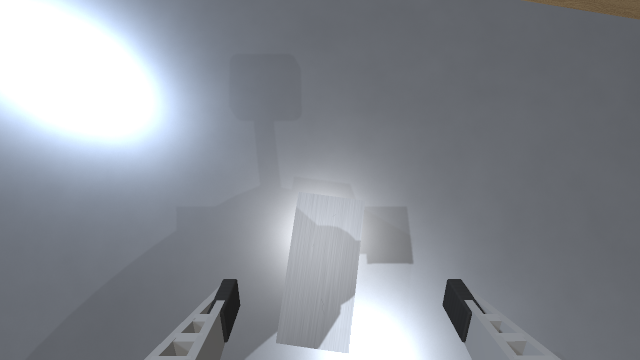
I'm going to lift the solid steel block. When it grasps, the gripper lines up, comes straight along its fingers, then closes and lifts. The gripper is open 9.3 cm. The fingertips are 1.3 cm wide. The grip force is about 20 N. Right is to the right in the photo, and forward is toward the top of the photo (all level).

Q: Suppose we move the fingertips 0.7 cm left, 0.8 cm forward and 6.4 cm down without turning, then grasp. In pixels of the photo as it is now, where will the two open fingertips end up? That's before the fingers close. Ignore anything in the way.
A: [255, 259] and [391, 259]

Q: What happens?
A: It's held firmly, and lifts cleanly.
